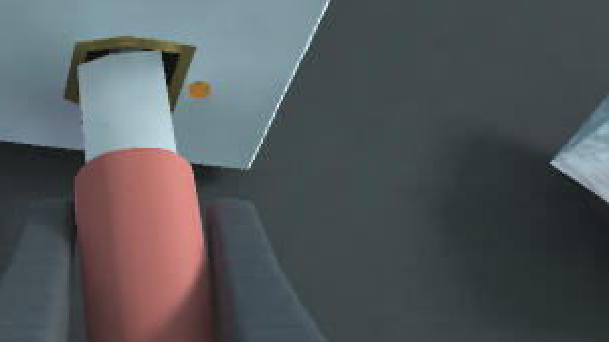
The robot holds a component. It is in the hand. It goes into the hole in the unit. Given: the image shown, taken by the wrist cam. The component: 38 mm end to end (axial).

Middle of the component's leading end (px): (119, 80)
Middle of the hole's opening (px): (126, 78)
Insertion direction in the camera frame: [0.00, -0.80, 0.60]
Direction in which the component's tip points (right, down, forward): [-0.11, -0.81, 0.58]
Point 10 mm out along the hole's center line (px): (125, 169)
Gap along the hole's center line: 0.6 mm
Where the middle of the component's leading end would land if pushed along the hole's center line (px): (119, 75)
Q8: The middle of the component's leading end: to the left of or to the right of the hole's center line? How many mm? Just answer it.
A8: Left, 0.6 mm
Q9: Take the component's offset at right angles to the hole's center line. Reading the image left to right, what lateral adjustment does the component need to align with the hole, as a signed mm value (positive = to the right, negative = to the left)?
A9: +0.6 mm
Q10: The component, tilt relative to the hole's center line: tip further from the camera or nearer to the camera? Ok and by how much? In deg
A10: Nearer, 1.1 degrees
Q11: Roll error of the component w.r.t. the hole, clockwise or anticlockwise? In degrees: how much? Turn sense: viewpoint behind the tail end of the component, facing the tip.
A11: Anticlockwise, 11.4 degrees
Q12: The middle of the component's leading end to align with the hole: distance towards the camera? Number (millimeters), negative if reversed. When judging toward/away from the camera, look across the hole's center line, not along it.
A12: -0.5
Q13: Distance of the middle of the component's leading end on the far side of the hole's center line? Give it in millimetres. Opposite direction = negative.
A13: -0.5
